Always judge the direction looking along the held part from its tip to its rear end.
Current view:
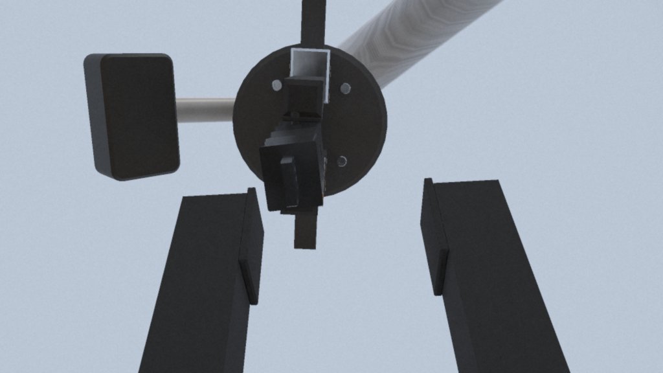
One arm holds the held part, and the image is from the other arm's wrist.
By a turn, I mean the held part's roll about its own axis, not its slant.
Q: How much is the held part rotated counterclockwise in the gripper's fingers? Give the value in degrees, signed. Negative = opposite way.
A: +9.1
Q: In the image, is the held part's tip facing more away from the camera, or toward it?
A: Toward
